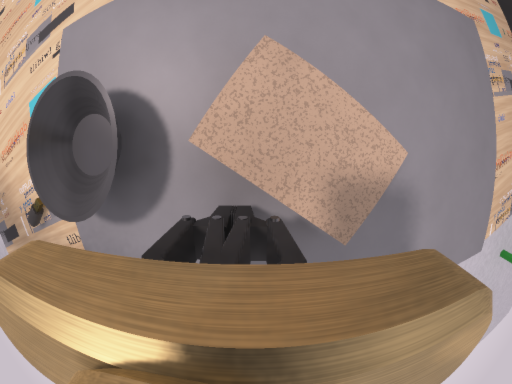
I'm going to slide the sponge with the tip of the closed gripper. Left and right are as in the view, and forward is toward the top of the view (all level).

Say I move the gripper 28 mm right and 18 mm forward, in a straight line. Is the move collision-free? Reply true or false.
false

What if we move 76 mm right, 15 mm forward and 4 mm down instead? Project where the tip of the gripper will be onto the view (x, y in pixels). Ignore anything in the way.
(349, 194)
